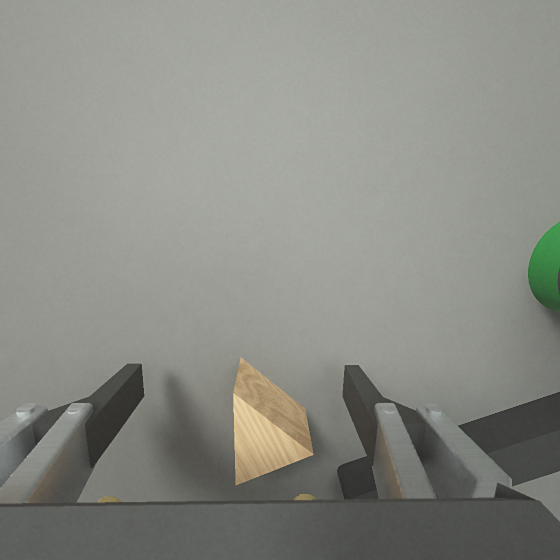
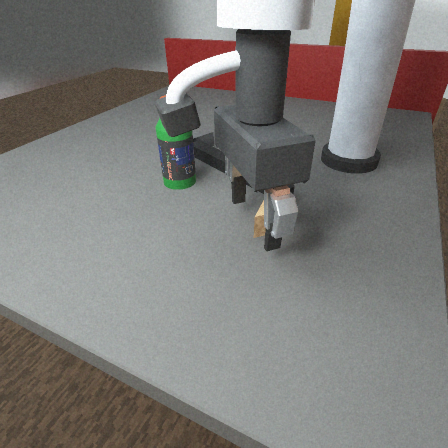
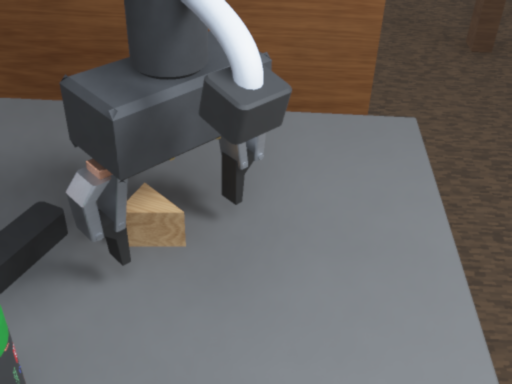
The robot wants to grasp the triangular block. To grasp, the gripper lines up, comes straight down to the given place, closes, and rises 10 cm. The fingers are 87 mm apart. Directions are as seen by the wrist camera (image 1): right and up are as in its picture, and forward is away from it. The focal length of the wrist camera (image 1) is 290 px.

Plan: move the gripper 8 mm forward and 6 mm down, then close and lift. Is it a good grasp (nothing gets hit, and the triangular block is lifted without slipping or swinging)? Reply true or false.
true

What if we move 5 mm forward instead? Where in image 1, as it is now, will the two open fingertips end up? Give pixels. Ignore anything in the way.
(148, 377) and (340, 377)
